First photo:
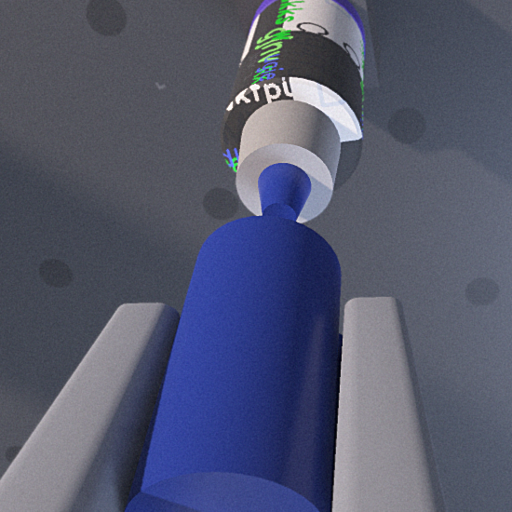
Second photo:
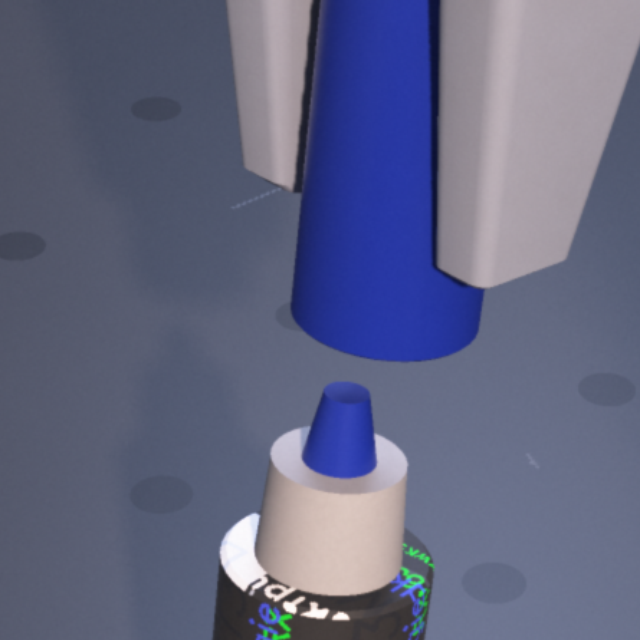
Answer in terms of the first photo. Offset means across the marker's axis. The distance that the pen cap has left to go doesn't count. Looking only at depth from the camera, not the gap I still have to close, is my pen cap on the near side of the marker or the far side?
It's on the far side.
